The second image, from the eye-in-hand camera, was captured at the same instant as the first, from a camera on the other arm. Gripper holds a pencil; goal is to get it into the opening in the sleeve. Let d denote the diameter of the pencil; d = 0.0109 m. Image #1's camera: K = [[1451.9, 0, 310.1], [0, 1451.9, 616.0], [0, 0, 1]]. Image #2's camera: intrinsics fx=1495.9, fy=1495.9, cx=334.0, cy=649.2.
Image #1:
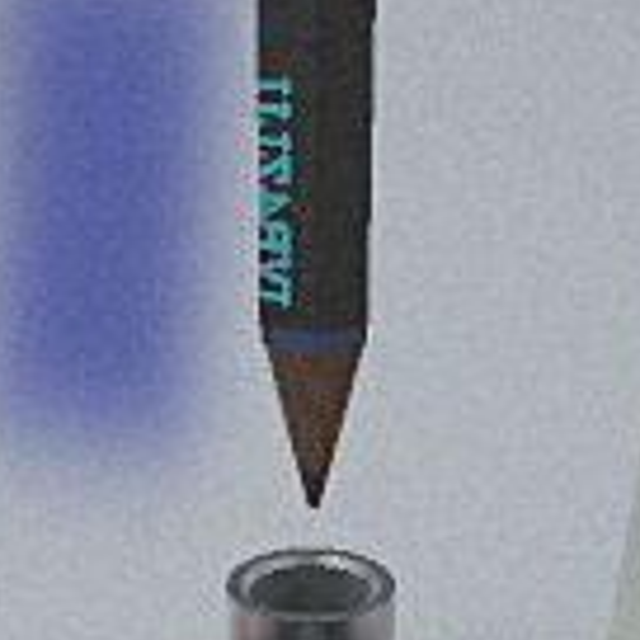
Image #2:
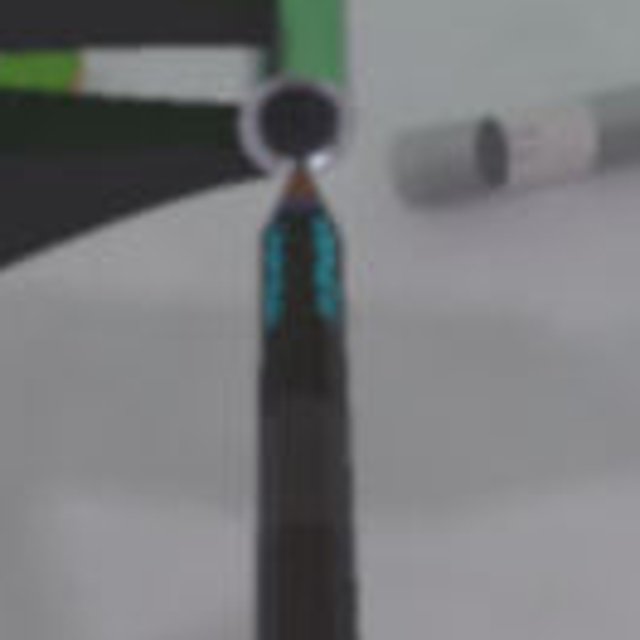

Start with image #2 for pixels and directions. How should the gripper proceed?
It's lined up and straight, so slide it straight in.
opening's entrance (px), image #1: (311,583)
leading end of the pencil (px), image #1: (313,506)
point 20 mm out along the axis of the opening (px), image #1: (311,384)
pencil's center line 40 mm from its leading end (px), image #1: (316,56)
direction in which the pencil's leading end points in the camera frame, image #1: [0.00, 0.89, 0.46]
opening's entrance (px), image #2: (298,127)
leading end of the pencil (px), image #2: (300,160)
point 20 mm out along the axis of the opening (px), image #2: (299,210)
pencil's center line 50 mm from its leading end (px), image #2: (303,402)
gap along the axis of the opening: 7.9 mm
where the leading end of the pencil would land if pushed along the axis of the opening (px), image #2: (300,128)
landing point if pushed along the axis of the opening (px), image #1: (313,582)
